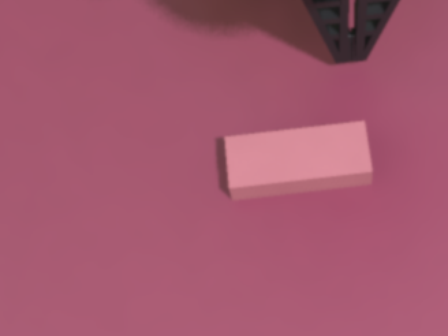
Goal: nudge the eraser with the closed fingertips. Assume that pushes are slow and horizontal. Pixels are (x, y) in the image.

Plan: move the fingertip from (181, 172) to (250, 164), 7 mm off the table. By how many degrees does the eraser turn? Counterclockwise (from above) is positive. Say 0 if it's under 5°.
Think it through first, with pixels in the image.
In the image, it goes mostly right.
The center of mass is at (298, 160).
The push's line passes through the center of mass.
Pushing right, through the center of mass, slides it with almost no turn.
Answer: 0
